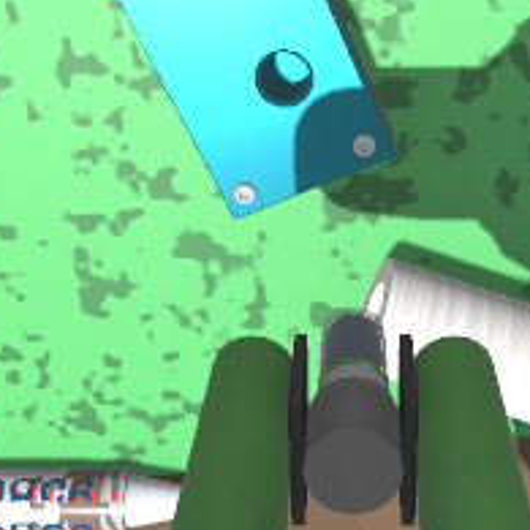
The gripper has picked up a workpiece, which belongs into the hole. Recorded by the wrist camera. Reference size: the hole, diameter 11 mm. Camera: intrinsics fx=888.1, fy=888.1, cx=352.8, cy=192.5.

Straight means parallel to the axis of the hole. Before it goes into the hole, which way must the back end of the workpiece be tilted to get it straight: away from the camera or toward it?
The back end must be tilted 5° away from the camera.
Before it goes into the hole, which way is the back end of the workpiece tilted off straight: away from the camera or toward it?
The back end is tilted 5° toward the camera.
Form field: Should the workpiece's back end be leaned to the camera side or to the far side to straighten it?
The back end should be leaned 5° to the far side.
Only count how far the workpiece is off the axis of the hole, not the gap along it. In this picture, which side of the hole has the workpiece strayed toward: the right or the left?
It has strayed toward the right.
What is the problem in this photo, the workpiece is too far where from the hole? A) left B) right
B
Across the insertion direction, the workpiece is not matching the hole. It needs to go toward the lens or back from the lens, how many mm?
Toward the lens, 21.2 mm.
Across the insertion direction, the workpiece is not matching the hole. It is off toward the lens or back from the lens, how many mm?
Back from the lens, 21.2 mm.
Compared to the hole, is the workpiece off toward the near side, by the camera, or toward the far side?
Toward the far side, 21.2 mm.
